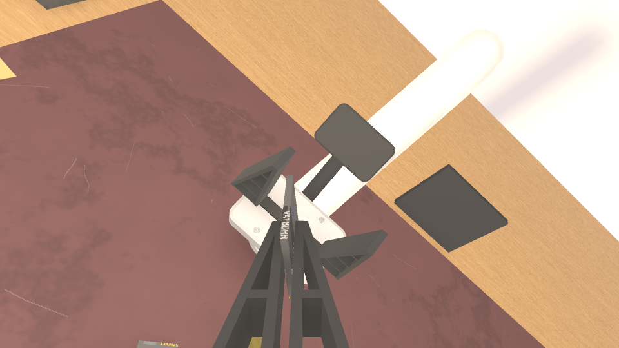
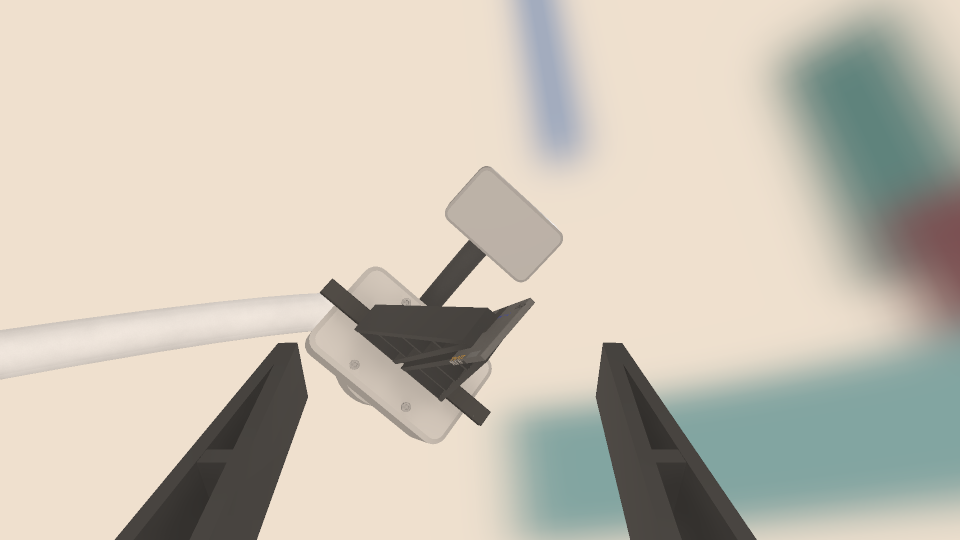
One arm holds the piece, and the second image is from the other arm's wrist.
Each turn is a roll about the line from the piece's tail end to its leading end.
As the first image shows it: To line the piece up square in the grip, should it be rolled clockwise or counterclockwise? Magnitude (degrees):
4° clockwise

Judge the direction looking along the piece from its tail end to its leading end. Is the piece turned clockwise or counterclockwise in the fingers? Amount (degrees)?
4° counterclockwise

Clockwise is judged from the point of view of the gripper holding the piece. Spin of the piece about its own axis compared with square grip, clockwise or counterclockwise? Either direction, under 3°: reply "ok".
counterclockwise
